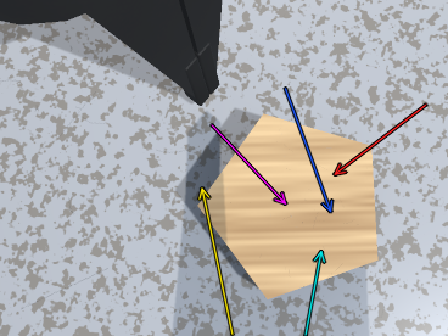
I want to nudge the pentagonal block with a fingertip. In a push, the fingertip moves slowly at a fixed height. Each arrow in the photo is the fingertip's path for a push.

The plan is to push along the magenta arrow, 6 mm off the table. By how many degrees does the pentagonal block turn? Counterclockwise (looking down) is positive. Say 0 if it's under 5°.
0
